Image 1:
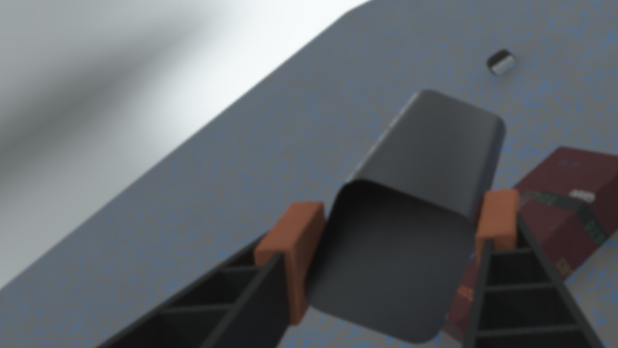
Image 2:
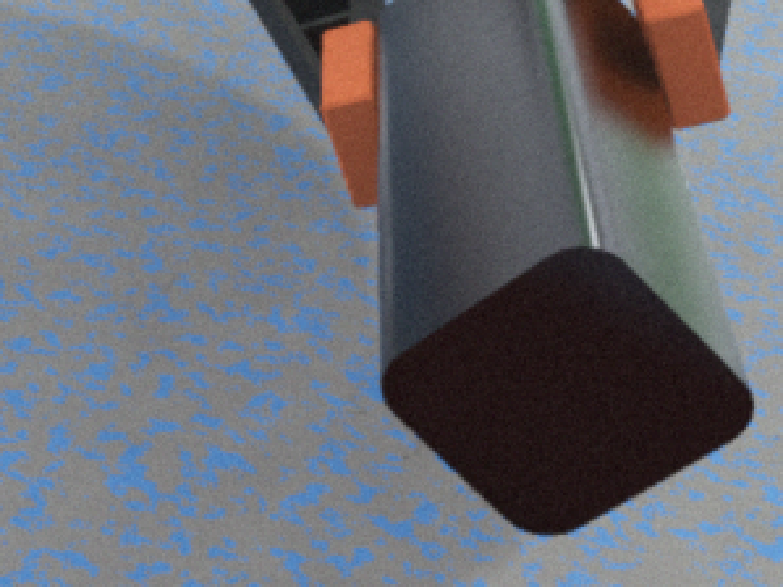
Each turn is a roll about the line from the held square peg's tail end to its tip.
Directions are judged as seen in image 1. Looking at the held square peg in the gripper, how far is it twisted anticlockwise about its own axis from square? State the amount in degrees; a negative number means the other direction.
-25

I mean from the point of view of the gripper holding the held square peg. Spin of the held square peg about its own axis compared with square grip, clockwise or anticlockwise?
Clockwise
